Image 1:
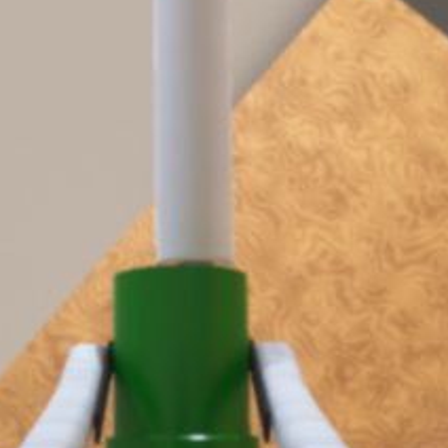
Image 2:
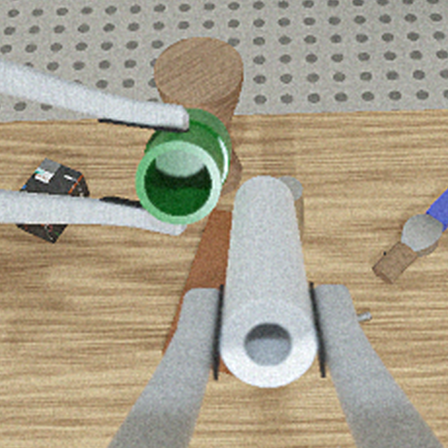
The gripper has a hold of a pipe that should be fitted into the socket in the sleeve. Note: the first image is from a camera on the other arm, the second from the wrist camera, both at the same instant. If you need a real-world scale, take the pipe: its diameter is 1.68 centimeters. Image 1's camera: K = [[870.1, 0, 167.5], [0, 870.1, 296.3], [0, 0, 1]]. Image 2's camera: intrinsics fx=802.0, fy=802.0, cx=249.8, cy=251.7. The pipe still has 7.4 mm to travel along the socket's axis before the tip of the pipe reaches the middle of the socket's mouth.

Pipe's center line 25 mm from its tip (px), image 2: [264, 231]
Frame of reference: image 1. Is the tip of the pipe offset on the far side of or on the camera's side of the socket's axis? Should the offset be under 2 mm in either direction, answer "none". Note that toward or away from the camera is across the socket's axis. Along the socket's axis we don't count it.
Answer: Far side
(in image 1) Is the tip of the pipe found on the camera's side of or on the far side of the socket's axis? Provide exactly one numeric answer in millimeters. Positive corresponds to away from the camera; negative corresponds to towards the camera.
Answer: 24.8
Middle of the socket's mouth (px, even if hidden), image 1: [180, 277]
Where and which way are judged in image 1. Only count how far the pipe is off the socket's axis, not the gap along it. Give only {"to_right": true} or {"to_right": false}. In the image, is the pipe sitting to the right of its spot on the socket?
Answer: {"to_right": true}
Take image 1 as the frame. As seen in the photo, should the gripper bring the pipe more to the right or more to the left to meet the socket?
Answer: It should bring it more to the left.
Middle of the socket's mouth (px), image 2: [178, 183]
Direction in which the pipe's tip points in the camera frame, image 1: [0.01, 0.99, -0.16]
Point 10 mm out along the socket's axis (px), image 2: [174, 192]
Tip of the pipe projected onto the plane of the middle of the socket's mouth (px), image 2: [263, 198]
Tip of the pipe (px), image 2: [263, 205]
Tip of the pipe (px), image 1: [195, 263]
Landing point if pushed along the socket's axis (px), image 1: [195, 298]
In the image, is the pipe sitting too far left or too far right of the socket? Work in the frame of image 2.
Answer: Right
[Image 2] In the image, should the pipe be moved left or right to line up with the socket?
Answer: Left
